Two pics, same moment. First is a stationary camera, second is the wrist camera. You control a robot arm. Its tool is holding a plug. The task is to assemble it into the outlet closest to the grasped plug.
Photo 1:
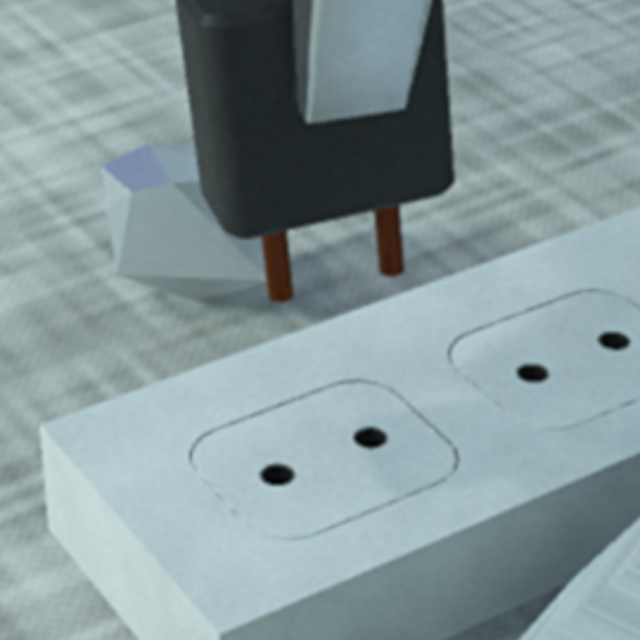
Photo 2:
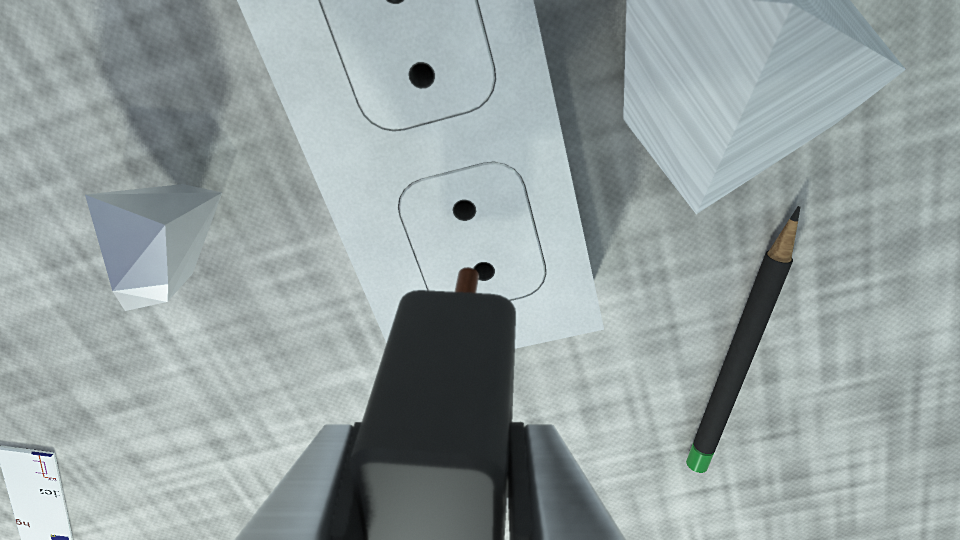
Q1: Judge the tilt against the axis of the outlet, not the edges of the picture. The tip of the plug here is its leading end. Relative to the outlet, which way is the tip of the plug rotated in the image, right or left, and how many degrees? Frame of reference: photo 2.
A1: Right, 5 degrees

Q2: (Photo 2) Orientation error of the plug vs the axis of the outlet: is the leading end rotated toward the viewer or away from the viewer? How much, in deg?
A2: toward, 4°

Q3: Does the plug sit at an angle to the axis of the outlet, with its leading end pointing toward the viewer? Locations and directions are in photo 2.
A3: yes

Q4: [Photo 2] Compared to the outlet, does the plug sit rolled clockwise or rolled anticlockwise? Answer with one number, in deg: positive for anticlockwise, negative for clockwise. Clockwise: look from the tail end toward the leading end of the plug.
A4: -15

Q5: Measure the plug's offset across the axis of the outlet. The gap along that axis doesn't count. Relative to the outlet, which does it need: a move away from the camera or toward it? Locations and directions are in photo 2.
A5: away

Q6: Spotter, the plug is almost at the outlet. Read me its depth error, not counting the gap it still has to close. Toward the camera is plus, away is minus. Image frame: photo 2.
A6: +2 mm
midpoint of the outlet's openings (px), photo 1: x=324, y=456
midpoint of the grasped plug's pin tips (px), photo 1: x=337, y=285
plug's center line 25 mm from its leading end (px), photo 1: x=323, y=149
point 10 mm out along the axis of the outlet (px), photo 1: x=325, y=410
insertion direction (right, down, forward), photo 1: [-0.03, 0.82, 0.57]
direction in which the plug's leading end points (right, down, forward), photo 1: [0.07, 0.85, 0.52]
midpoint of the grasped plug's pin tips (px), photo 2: x=469, y=310
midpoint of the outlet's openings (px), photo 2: x=474, y=241
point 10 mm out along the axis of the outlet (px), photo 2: x=474, y=260
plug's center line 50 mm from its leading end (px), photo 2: x=434, y=514
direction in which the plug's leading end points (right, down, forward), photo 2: [0.09, -0.58, 0.81]
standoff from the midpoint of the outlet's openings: 35 mm
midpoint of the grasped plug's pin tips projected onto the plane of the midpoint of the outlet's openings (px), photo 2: x=471, y=234
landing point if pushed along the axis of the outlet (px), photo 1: x=334, y=451
